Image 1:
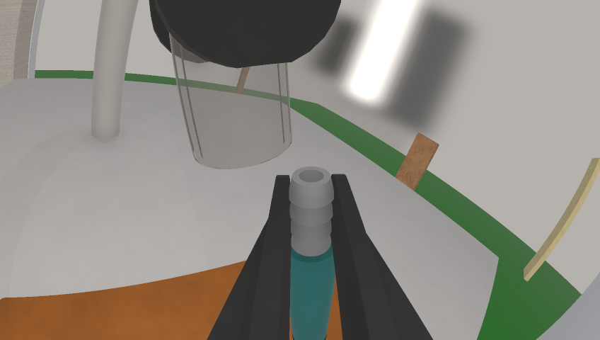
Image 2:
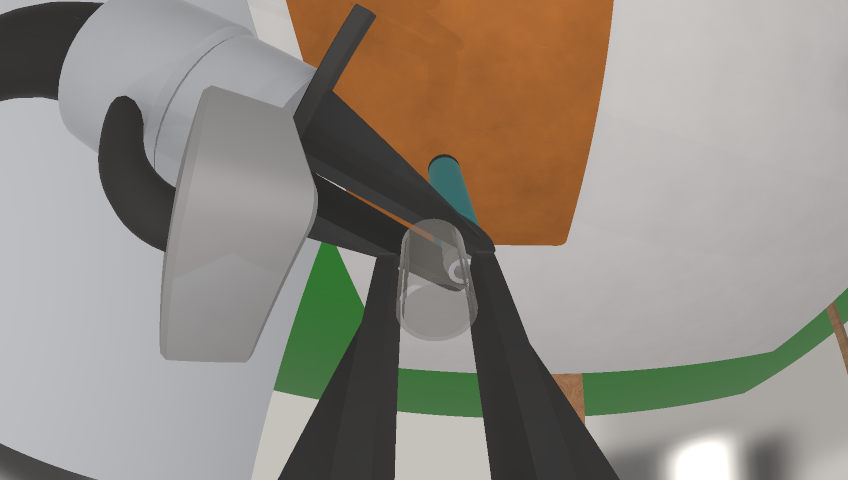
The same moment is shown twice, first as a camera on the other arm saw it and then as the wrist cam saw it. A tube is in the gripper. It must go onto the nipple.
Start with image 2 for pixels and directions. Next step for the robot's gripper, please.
Tilt the tube's back end 2.1° away from the camera, pivoting on its leading end. Shift the tube 9.0 mm right and 25.6 mm away from the camera. Then guide it straight on.
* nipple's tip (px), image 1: [311, 175]
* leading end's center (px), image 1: [242, 143]
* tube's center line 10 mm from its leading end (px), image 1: [234, 89]
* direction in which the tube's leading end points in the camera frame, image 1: [0.04, 0.85, 0.52]
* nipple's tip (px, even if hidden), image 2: [463, 271]
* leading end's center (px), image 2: [432, 246]
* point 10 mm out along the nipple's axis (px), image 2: [466, 287]
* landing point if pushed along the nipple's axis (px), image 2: [430, 214]
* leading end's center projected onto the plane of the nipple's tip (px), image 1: [255, 231]
